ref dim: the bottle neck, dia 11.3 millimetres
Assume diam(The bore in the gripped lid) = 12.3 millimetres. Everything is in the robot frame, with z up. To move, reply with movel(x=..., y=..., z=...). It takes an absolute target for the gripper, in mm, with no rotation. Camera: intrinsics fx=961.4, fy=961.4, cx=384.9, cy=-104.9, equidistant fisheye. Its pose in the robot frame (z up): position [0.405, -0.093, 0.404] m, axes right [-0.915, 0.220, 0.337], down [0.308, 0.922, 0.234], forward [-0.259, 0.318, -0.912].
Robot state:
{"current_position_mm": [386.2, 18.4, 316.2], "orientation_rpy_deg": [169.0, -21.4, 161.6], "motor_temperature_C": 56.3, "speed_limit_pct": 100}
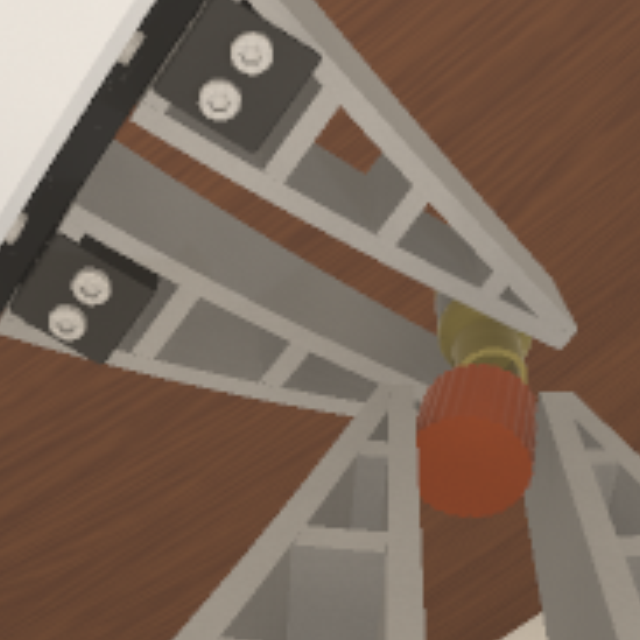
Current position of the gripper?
[386.2, 18.4, 316.2]
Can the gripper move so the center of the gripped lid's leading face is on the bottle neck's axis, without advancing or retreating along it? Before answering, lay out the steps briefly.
Now at [386.2, 18.4, 316.2]
Move by [-2.0, 1.5, 1.1]
x: 386.2 - 2.0 = 384.2
y: 18.4 + 1.5 = 19.9
z: 316.2 + 1.1 = 317.3
Answer: movel(x=384.2, y=19.9, z=317.3)
